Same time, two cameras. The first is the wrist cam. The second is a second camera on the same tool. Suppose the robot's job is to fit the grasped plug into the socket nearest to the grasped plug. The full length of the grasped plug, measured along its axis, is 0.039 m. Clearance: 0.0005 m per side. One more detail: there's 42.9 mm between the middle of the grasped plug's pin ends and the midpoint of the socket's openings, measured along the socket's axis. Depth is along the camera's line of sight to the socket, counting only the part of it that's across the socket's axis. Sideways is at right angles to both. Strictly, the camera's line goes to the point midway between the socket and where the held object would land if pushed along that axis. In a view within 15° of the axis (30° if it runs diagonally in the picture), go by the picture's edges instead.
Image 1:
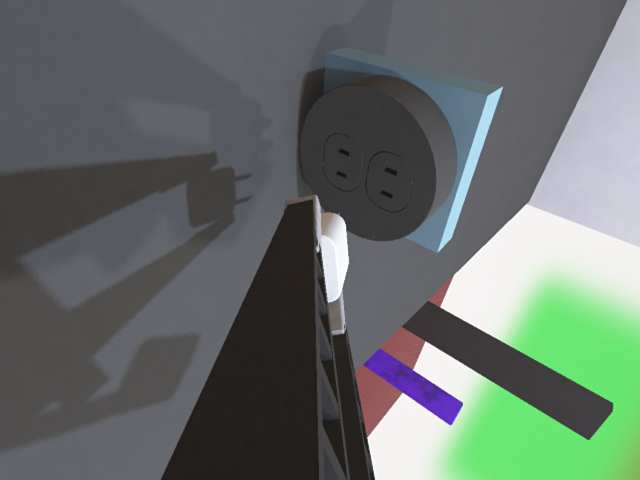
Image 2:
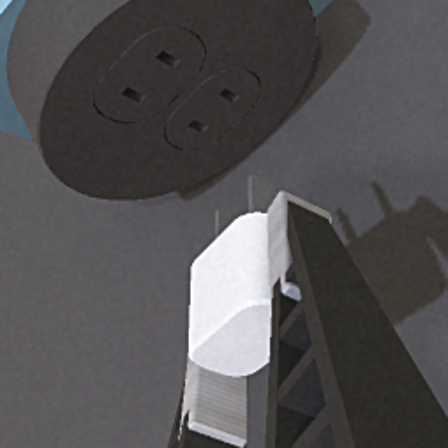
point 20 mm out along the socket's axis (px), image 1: (365, 198)
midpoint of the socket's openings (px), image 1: (388, 182)
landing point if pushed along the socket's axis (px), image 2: (161, 66)
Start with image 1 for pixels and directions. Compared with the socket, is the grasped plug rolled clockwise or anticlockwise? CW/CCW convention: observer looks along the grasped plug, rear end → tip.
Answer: anticlockwise
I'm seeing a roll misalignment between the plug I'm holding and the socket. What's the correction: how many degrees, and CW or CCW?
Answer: 15.4° CW
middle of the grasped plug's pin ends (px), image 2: (244, 197)
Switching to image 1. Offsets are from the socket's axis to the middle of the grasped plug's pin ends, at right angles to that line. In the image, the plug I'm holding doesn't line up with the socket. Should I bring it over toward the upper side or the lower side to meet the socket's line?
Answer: upper
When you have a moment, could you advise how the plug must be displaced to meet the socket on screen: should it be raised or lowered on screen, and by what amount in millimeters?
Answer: Raised, 2 mm
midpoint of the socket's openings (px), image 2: (150, 77)
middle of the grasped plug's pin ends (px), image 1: (333, 227)
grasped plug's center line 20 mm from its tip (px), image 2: (246, 266)
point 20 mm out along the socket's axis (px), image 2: (186, 135)
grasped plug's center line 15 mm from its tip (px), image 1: (327, 242)
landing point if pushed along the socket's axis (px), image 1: (386, 189)
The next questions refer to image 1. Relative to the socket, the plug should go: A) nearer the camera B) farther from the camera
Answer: A
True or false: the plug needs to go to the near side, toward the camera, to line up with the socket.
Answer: True
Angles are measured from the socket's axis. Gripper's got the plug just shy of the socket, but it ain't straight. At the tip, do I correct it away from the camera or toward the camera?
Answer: Toward
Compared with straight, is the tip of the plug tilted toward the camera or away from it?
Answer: The tip is tilted 27.6° away from the camera.
